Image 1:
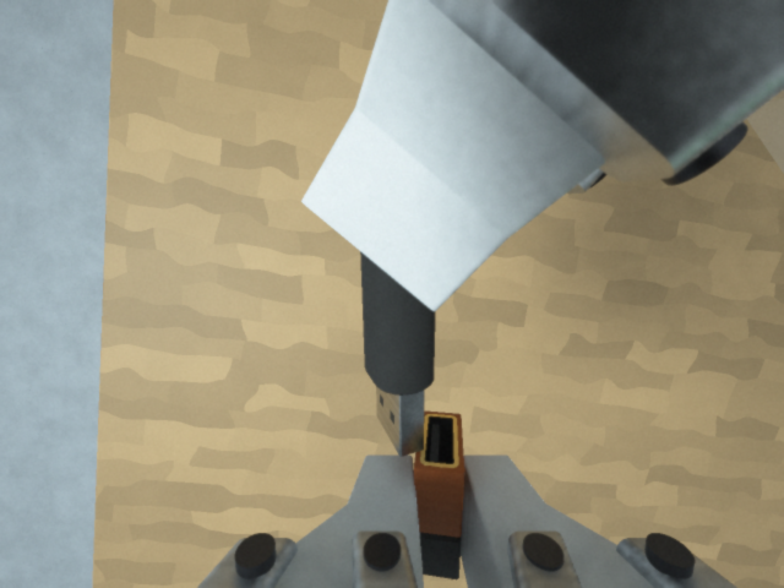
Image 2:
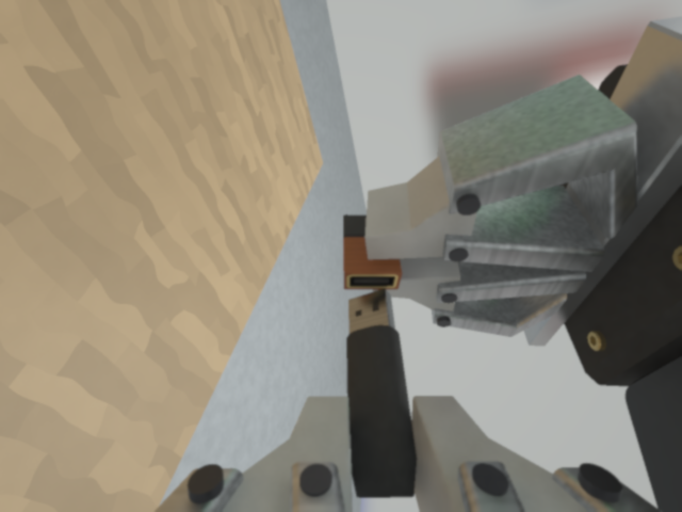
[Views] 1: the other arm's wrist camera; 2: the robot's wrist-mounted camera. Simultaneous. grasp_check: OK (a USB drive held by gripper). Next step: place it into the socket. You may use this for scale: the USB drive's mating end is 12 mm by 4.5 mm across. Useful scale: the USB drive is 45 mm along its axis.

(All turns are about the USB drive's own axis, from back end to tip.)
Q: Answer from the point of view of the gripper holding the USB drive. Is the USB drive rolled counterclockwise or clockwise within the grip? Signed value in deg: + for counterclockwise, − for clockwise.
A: 31
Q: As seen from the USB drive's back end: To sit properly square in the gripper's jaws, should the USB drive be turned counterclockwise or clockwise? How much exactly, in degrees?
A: 31 deg clockwise
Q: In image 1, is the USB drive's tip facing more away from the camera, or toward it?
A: Away
